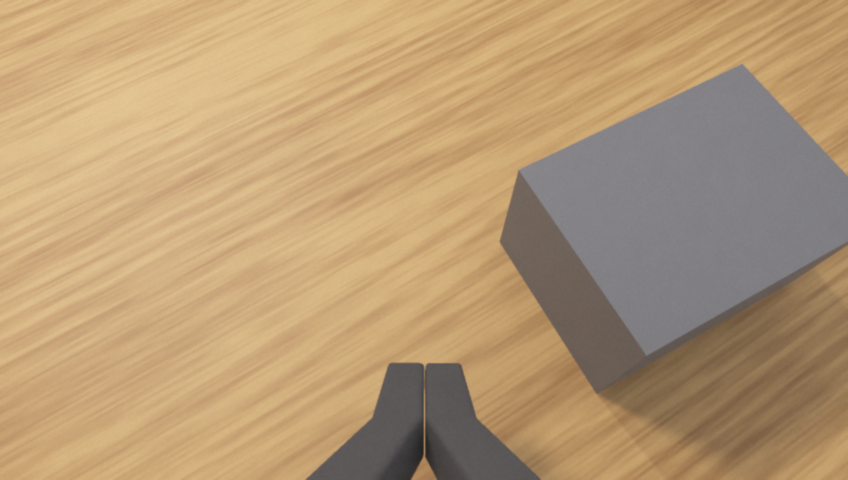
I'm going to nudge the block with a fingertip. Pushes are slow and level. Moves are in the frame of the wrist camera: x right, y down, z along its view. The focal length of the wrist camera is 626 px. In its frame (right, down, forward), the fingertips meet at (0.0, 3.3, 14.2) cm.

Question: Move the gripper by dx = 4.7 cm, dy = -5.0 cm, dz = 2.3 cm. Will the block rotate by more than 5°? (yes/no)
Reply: yes
